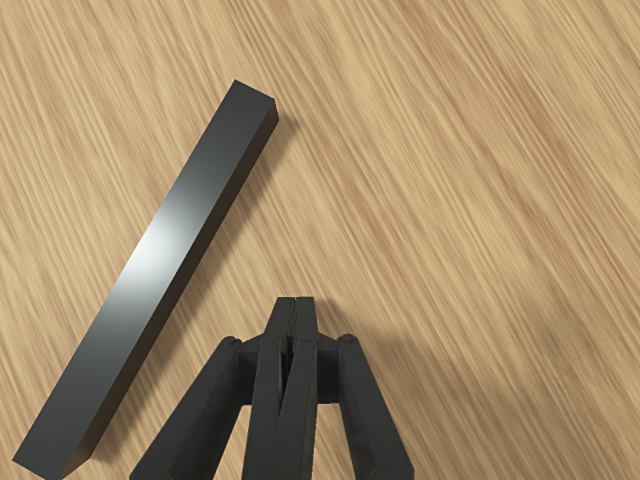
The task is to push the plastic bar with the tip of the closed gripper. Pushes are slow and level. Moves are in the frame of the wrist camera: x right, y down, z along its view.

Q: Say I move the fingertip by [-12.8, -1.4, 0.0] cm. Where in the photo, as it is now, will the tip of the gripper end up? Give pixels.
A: [35, 288]

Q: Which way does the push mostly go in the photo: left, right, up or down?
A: left

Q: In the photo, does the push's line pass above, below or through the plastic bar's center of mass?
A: Below it

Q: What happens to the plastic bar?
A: It slides, and turns clockwise by about 30° (seen from above).
